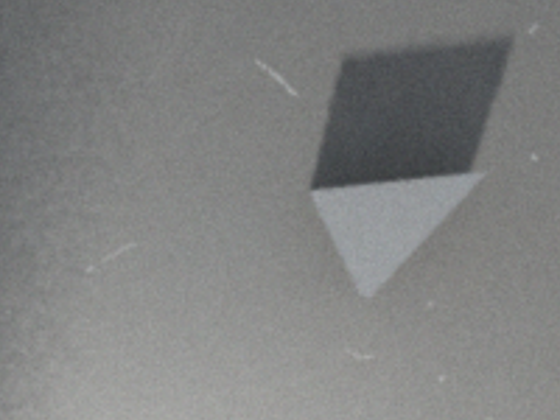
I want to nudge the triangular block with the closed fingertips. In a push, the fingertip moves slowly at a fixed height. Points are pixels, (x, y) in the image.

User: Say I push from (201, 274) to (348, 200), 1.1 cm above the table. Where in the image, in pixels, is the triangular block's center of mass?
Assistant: (384, 220)

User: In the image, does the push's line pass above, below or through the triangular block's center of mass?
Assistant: Above it

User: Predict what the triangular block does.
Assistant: It slides, and turns clockwise by about 25° (seen from above).
